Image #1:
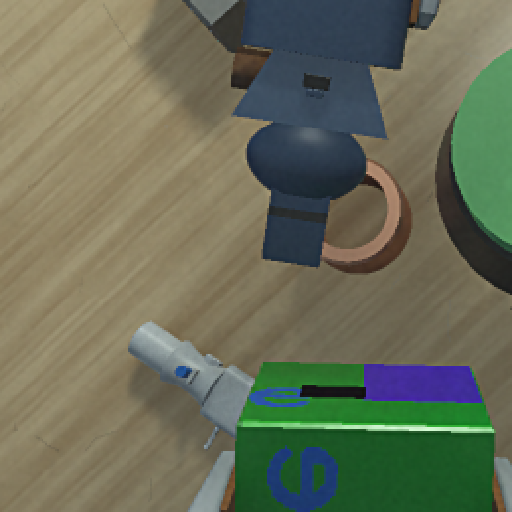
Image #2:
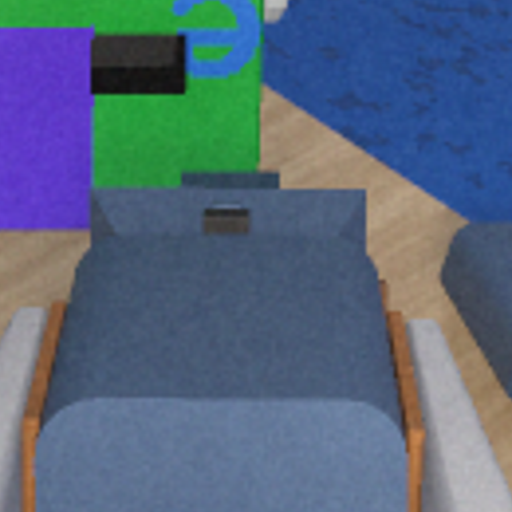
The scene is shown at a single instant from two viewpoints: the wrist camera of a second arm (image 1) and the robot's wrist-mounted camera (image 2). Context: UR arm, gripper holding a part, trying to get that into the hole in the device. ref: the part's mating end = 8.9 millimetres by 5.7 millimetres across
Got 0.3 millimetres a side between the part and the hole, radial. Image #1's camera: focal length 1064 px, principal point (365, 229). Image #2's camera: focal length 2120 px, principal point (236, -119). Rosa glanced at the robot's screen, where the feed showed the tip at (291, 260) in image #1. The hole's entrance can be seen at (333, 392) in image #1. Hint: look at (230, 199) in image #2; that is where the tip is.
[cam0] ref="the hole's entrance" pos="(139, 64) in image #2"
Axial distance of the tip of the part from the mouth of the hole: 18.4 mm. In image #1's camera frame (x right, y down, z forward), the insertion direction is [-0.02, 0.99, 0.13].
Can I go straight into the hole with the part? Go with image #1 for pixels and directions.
Not yet. Swing the part's back end 8° to the left, pivoting on its tip. Move the part 6.6 mm to the right and 8.1 mm toward the viewer. Then slide it straight in.
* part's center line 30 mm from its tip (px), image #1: (321, 64)
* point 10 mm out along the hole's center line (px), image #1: (334, 326)
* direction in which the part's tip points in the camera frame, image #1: [-0.16, 0.98, 0.14]
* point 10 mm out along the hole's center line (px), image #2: (147, 93)
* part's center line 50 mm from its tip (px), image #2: (223, 439)
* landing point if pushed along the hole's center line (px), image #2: (207, 138)
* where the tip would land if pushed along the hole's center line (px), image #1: (289, 377)
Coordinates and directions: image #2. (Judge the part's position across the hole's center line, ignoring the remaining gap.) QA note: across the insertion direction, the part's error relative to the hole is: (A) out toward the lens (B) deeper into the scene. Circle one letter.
B
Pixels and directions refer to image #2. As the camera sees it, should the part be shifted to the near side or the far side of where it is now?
the near side
